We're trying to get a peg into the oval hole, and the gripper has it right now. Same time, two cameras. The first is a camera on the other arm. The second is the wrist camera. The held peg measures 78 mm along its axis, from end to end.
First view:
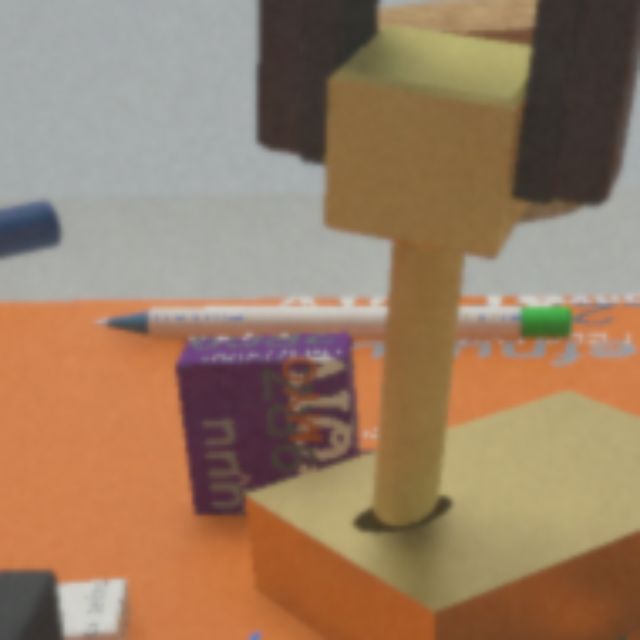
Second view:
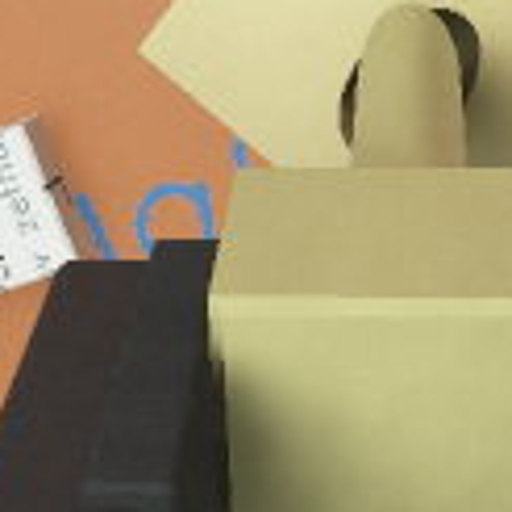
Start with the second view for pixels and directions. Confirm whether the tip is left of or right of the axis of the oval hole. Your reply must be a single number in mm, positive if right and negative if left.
0.5
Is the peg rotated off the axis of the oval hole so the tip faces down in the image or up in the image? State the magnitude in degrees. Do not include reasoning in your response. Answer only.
up, 7 degrees
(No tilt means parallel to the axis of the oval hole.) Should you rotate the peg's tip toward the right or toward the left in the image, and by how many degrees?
Toward the right, 9°
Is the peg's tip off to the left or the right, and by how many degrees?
The left, 9°
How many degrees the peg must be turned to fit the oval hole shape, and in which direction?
38° clockwise
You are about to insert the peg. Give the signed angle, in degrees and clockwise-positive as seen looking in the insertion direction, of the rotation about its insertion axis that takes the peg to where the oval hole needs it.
+38°
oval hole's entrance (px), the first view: (403,512)
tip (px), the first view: (406,495)
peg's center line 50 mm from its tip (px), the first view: (430,237)
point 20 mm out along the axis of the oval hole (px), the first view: (397,410)
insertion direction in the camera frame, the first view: [0.05, 0.89, 0.46]
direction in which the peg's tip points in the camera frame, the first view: [-0.07, 0.80, 0.60]
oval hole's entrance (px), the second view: (408,85)
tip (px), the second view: (409,86)
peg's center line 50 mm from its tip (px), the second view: (408,293)
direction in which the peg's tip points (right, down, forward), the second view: [0.02, -0.42, 0.91]
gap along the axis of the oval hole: 3.1 mm
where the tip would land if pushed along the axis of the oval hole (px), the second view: (413,79)
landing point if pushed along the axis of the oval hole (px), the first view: (407,511)
